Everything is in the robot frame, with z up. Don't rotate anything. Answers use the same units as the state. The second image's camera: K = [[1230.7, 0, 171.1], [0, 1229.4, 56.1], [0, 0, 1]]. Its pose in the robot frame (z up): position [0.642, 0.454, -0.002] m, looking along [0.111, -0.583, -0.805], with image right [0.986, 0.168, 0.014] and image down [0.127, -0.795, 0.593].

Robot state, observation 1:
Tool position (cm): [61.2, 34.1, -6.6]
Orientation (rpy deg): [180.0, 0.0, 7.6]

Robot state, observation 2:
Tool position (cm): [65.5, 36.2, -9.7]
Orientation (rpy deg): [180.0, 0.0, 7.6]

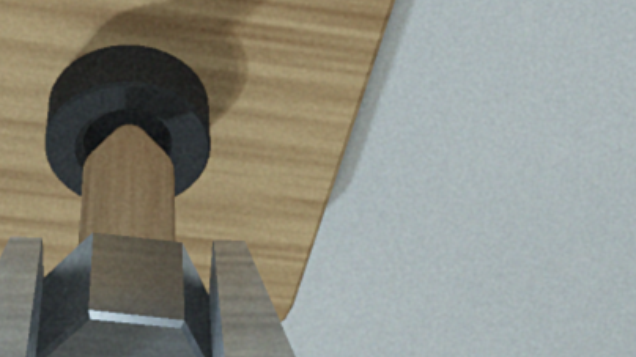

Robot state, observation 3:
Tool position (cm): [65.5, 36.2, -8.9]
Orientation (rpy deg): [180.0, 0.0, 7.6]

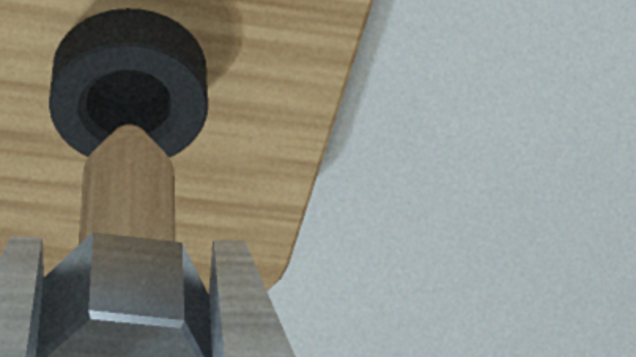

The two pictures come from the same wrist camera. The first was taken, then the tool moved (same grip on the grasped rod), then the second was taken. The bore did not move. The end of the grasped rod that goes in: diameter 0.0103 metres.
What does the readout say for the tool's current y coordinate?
36.2 cm
